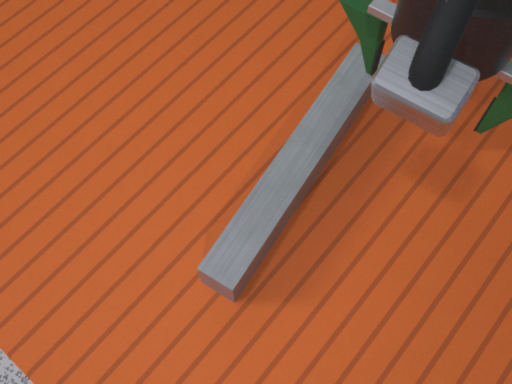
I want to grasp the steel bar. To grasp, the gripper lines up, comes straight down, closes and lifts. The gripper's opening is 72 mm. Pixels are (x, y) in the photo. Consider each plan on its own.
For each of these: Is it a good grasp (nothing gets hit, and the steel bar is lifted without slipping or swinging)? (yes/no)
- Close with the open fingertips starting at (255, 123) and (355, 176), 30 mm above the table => no
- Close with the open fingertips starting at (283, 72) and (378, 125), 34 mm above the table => no
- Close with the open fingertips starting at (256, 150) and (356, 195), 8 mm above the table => yes
